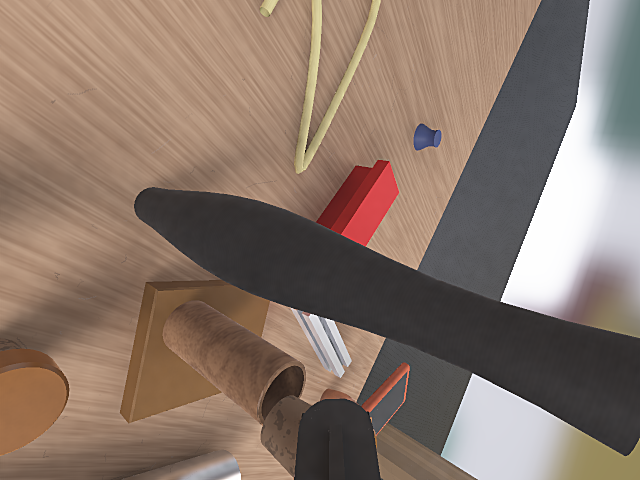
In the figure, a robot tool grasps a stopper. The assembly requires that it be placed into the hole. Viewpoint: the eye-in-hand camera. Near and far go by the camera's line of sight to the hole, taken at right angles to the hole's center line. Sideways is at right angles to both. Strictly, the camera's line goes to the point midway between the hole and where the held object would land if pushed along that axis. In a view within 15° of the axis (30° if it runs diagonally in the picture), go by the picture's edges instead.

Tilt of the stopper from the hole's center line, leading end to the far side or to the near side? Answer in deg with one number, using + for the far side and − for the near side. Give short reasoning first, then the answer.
Leading end at x=280, y=421
10 mm back along its center line: x=304, y=439
If it were straight, that would be at x=304, y=439
The difference has a component of 0.2 px to the near side
At about 1.5 px/mm, that's 0.2 / 1.5 = 0.1 mm
Its rear end leans asin(0.1 / 10) = 1° that way, so its leading end points to the far side
Answer: 1
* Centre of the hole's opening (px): x=283, y=393
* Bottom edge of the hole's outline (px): x=266, y=421
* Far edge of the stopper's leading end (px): x=291, y=428
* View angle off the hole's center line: 59°
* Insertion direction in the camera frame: [-0.76, -0.25, 0.60]
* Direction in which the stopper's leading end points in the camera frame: [-0.76, -0.24, 0.60]

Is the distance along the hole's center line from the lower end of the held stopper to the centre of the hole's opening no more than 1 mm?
No
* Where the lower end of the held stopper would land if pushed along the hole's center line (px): x=270, y=413
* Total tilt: 1°
